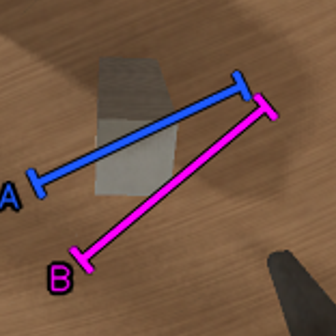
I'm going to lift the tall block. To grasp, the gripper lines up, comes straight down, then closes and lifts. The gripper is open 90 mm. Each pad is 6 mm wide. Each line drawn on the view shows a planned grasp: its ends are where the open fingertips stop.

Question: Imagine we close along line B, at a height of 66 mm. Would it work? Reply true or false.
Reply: false
